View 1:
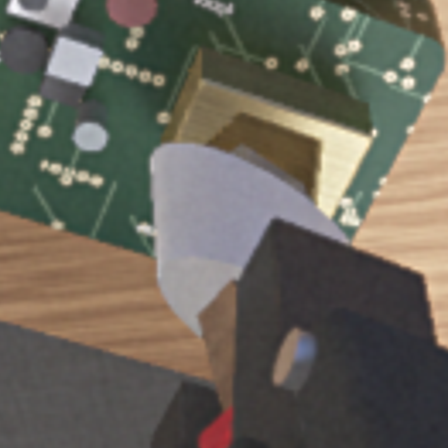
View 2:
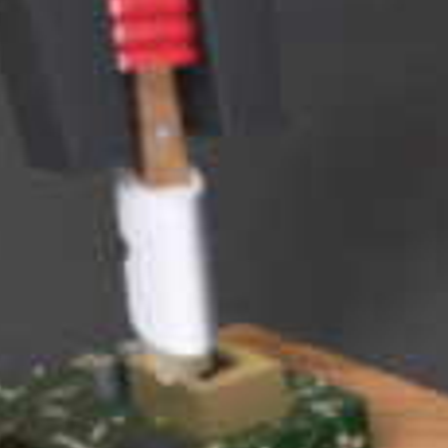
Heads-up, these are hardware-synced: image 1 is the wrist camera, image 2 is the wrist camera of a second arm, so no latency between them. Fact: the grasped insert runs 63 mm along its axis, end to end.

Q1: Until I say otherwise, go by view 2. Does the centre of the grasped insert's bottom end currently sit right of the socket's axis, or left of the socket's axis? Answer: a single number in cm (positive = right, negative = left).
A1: -0.37

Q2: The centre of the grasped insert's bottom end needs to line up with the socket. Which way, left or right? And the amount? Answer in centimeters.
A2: 0.37 cm right

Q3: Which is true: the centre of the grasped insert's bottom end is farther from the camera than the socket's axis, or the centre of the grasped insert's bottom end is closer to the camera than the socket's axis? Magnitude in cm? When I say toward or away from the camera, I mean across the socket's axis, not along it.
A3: 0.18 cm closer

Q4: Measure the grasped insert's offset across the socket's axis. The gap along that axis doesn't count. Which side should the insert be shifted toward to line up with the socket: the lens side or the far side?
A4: the far side

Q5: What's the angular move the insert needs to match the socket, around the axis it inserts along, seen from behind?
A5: 17.9 degrees counterclockwise

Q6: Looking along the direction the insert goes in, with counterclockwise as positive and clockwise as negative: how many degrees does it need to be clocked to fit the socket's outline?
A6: 17.9°

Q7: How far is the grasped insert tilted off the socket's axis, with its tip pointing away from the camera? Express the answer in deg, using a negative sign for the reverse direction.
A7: 1.9

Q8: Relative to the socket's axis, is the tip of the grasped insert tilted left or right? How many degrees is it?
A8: 2.6 degrees left

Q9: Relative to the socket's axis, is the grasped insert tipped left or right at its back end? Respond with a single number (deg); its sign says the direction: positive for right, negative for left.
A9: 2.6
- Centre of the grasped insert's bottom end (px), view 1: (253, 184)
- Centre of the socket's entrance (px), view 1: (266, 155)
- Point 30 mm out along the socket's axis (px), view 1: (276, 310)
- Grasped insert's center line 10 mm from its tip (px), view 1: (260, 232)
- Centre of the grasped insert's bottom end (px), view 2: (178, 364)
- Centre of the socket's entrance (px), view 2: (203, 360)
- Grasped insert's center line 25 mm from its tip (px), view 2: (160, 200)
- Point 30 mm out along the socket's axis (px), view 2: (172, 163)
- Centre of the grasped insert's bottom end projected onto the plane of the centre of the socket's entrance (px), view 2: (178, 367)
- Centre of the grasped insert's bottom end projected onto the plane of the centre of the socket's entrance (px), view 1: (252, 182)

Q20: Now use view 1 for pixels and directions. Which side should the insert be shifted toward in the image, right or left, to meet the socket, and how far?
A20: Right, 1.8 mm
